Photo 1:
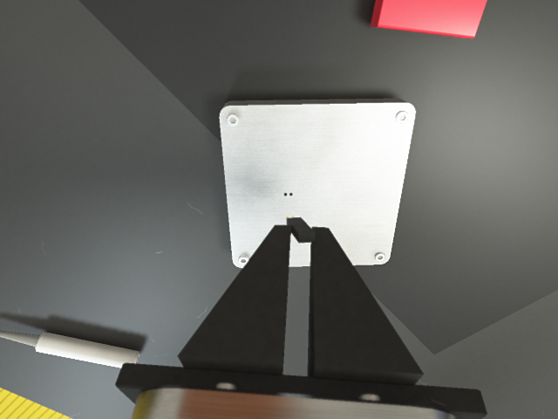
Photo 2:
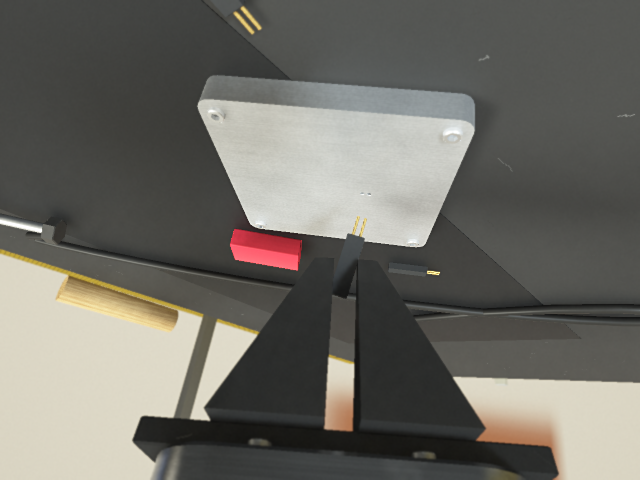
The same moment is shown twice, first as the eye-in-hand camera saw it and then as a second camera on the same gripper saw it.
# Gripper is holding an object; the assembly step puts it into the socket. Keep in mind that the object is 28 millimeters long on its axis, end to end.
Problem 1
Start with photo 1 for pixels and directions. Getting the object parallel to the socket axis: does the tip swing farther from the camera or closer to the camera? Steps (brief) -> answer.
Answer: Tip at (289, 217)
20 mm back along its center line: (301, 231)
If it were straight, that would be at (292, 243)
The difference has a component of 9.8 px closer to the camera
At about 2.23 px/mm, that's 9.8 / 2.23 = 4.4 mm
Its back end leans asin(4.4 / 20) = 13° that way, so its tip points farther from the camera
Answer: Closer
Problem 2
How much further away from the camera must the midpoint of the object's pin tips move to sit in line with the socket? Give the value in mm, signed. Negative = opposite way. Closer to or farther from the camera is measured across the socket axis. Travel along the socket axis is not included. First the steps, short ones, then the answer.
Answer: Photo 1: tip at (289, 217), socket at (288, 194)
Photo 2: tip at (362, 217), socket at (365, 193)
Let g be the gap along the axis, d the offset away from photo 1's camera, and s the offset to the right in photo 1
s ≈ -0.5 mm
In photo 1 it looks 9.7 mm out along the axis: 0.44 g + 0.9 d = 9.7
In photo 2 it looks 8.1 mm out along the axis: 0.84 g - 0.53 d + 0.06 s = 8.1
Solving: g = 12.6 mm, d = 4.6 mm
Answer: -4.6
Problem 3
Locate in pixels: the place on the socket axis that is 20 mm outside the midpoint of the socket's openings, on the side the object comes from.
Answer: (290, 216)
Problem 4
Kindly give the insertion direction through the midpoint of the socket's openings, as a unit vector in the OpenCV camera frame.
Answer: [-0.03, -0.48, 0.88]
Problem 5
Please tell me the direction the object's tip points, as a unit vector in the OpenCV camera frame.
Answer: [-0.19, -0.24, 0.95]
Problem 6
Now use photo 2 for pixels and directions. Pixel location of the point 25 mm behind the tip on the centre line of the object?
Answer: (340, 287)
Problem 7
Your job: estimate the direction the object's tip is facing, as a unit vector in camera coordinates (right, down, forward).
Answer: [0.31, -0.94, 0.17]
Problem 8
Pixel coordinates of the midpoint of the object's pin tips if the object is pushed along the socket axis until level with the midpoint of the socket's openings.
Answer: (366, 187)
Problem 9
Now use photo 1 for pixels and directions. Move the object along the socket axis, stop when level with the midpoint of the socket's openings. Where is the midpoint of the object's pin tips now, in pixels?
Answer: (288, 203)
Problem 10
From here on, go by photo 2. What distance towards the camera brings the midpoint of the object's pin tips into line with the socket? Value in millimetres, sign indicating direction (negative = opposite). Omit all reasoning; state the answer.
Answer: -4.6
